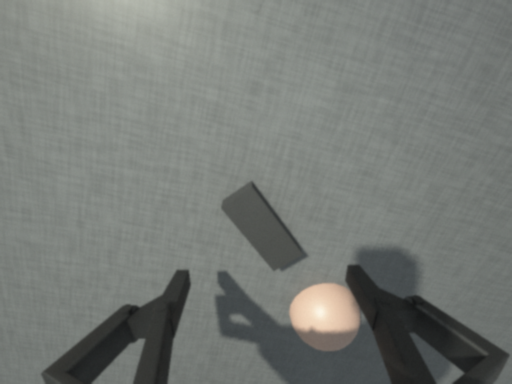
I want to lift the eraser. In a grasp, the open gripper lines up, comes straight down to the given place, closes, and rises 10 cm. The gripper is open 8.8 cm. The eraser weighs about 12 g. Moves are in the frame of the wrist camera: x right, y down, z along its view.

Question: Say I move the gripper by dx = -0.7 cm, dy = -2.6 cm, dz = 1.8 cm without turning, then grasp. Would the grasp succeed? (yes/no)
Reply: yes
